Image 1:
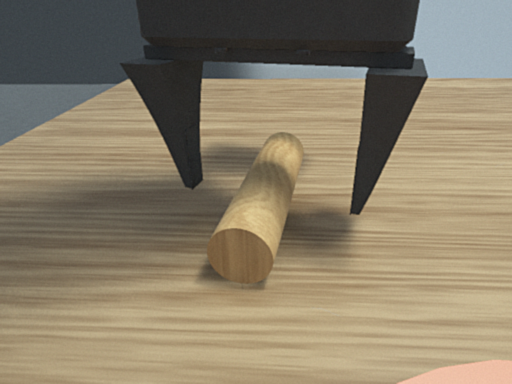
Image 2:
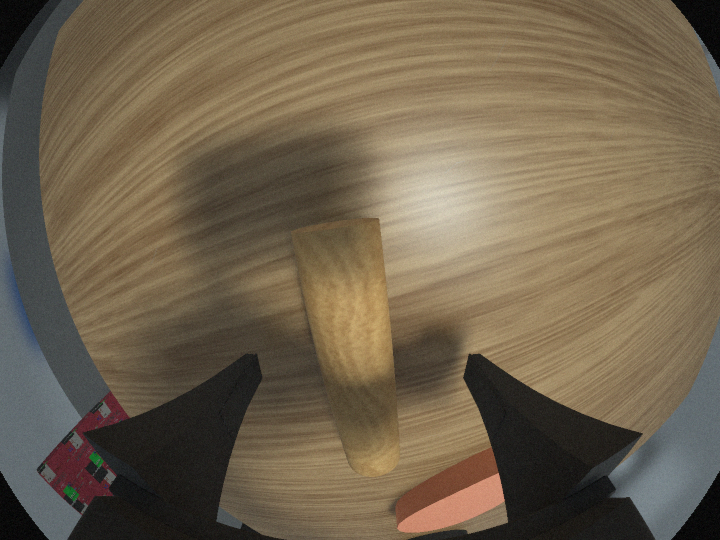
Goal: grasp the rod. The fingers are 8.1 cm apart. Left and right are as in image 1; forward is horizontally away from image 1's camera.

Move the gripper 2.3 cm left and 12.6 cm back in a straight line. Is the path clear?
No
